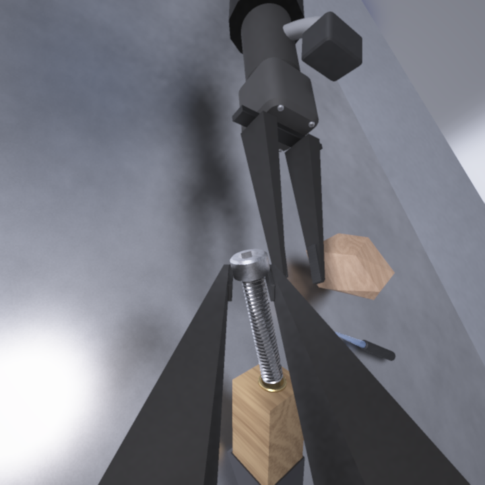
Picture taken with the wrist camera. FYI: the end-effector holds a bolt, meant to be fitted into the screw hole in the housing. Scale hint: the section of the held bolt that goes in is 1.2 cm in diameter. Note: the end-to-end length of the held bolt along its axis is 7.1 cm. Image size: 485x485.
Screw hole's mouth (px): (272, 380)
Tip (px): (272, 376)
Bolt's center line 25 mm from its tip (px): (264, 337)
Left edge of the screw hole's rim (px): (261, 379)
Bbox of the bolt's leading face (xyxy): [262, 369, 283, 384]
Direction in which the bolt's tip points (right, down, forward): [0.20, 0.95, 0.25]
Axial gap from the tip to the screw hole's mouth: 2.2 mm
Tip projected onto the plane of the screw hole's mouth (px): (272, 380)
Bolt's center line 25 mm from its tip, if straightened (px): (273, 335)
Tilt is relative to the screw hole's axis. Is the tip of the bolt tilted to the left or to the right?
The tip is tilted to the right.
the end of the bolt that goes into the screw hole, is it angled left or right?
right
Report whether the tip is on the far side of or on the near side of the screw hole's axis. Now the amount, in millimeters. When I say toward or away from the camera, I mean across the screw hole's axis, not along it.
0.0 mm
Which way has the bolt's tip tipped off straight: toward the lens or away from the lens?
Away from the lens, by 2.6°.
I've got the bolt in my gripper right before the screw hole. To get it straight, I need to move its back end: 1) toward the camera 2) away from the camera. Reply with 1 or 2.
2
